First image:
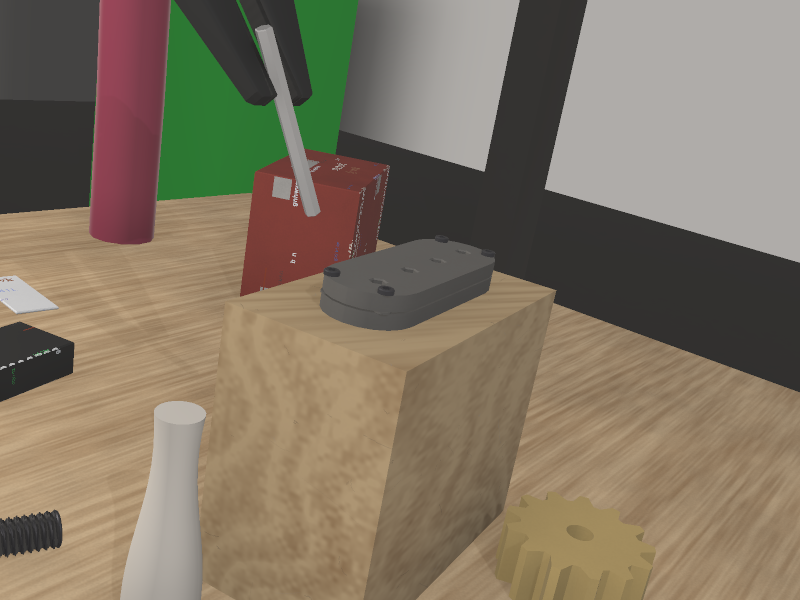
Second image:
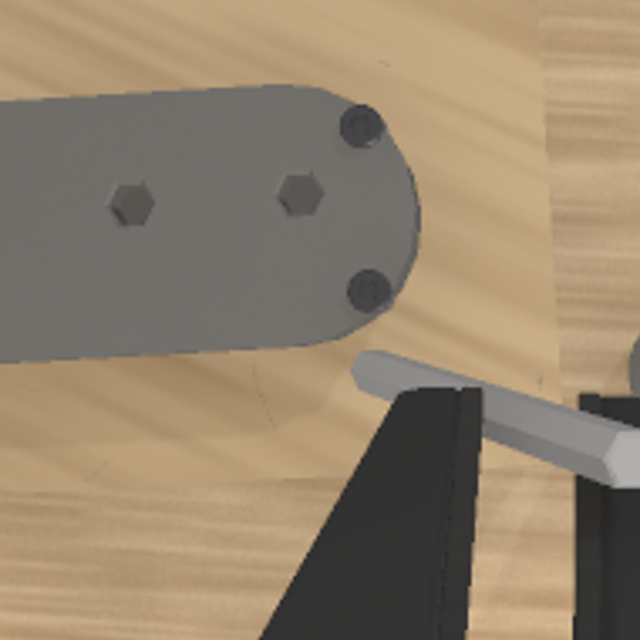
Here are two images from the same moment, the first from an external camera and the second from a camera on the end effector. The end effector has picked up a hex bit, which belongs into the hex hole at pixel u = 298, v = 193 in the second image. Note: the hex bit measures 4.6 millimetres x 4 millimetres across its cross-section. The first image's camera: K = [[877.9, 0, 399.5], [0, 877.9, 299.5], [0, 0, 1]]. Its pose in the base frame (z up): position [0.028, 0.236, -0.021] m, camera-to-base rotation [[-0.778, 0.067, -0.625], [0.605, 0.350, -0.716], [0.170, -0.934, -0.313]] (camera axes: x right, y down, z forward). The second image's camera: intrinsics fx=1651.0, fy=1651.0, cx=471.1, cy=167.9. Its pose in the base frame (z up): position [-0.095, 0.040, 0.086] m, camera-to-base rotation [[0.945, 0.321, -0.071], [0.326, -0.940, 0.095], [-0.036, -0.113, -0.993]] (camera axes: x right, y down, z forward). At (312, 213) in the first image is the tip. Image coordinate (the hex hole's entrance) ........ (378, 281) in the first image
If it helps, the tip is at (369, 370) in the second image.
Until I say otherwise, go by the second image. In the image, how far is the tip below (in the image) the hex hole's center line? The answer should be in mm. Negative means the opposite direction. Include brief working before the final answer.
Tip at (369, 370), hex hole at (298, 193)
Gap along the axis ≈ 16.0 mm
Pushed straight in, it lands at (384, 368)
Its miss has a component of 175.4 px down in the image
Scale that way ≈ 9.05 px/mm
Offset = 175.4 / 9.05 = 19.4 mm
So: 19.4
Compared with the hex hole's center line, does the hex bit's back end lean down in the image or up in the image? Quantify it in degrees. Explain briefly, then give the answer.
Tip at (369, 370)
50 mm back along its center line: (605, 450)
If it were straight, that would be at (300, 375)
The difference has a component of 77.3 px down in the image
At about 14.16 px/mm, that's 77.3 / 14.16 = 5.5 mm
Its back end leans asin(5.5 / 50) = 6° that way, so its tip points up in the image
So: down, 6°
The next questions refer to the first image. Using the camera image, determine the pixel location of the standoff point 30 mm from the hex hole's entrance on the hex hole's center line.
(395, 179)
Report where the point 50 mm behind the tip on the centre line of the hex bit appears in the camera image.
(267, 43)
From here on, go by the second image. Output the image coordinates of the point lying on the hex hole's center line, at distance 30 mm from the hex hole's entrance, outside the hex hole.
(253, 162)
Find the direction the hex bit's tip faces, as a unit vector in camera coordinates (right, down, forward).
[-0.40, -0.01, 0.92]
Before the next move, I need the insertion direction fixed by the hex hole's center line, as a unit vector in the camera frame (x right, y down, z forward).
[0.04, 0.11, 0.99]
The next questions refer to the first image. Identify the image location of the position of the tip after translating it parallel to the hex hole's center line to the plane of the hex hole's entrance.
(305, 266)
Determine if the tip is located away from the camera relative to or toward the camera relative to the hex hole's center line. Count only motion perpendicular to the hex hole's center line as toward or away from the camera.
away
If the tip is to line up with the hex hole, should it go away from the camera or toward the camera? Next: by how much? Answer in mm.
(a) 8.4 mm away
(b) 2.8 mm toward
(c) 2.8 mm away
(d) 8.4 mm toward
b
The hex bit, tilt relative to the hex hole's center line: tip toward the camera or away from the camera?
away
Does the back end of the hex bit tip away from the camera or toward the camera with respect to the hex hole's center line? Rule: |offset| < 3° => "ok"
toward
